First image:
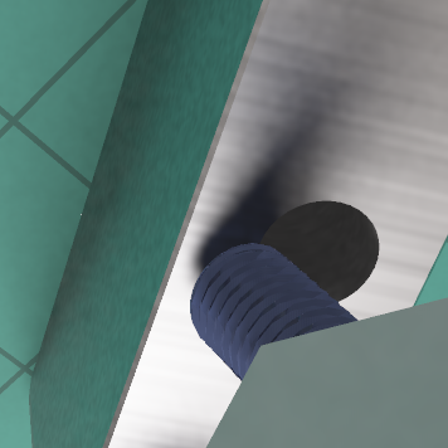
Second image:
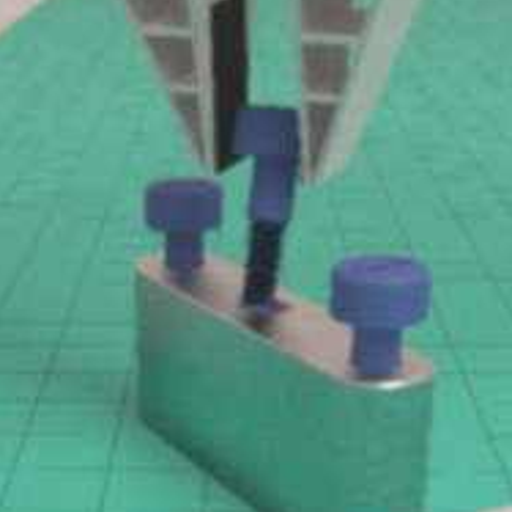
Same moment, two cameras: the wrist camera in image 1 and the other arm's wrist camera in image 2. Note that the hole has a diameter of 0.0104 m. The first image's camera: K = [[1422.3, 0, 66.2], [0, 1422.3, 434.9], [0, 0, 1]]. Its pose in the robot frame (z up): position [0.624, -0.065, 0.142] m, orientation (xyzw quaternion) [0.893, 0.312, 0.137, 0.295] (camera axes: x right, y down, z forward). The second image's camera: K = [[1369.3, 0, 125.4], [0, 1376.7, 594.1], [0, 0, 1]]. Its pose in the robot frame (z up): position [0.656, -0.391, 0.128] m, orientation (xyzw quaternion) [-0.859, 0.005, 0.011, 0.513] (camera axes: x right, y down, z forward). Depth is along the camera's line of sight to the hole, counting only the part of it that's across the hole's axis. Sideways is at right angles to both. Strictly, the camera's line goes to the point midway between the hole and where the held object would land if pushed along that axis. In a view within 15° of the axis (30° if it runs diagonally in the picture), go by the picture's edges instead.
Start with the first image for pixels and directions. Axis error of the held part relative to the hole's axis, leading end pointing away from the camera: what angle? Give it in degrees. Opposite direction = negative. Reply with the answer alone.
0
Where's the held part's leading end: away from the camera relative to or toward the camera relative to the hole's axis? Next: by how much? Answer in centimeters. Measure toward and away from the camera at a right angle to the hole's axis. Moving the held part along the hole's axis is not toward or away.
0.02 cm away
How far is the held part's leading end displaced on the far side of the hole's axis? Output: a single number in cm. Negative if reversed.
0.02
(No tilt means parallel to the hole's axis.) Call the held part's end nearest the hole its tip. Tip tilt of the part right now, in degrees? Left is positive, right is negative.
+17°
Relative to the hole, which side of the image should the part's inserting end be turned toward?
Right
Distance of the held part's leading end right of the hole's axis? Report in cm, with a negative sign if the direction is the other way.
-0.71
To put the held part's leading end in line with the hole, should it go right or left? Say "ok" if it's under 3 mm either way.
Right
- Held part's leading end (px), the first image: (240, 295)
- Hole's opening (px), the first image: (317, 255)
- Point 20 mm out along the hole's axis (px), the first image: (372, 395)
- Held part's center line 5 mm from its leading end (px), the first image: (266, 320)
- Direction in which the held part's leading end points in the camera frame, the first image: [-0.32, -0.49, 0.81]
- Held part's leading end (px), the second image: (256, 309)
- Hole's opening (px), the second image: (268, 307)
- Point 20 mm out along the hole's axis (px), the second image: (271, 214)
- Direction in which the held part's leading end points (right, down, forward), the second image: [-0.11, 0.97, 0.23]
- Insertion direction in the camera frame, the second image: [0.02, 0.88, 0.47]
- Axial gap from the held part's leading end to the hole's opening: 0.14 cm
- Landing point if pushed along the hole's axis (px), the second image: (256, 315)
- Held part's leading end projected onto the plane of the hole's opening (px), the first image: (238, 286)
